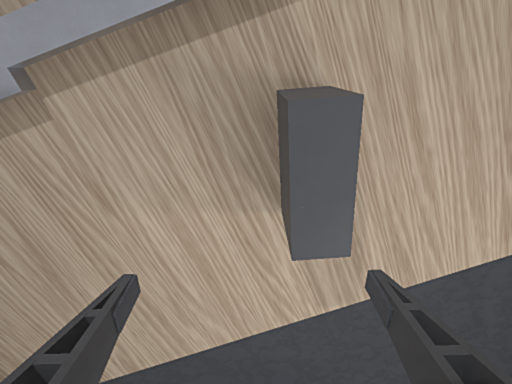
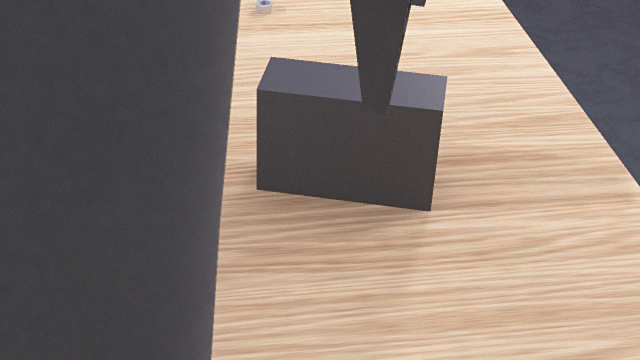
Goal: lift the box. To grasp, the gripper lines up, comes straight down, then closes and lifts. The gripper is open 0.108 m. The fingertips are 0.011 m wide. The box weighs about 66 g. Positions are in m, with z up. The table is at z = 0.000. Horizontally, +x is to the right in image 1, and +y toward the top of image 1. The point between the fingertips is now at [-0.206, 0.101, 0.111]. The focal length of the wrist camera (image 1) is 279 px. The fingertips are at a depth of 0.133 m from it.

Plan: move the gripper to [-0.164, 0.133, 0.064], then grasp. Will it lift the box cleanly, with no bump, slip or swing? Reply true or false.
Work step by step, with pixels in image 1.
Open fingertips: [231, 180] and [415, 178]
Their height above the table: 0.064 m
Way in: clear.
The fingers overlap it by 0.003 m from their tips.
Width at the pads: 0.038 m
Once gripped, the pads press on it head-on.
Weight: about 66 g
Center of mass: [311, 169], 0.005 m horizontally from the middle of where it's gripped
The pads can hold that.
Answer: true

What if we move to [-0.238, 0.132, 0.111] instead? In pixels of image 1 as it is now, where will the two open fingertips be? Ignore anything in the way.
[50, 225] and [304, 221]

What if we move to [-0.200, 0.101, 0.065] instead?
[176, 229] and [347, 227]

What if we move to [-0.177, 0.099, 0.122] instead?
[197, 302] and [438, 297]

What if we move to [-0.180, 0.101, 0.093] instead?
[200, 257] and [400, 253]
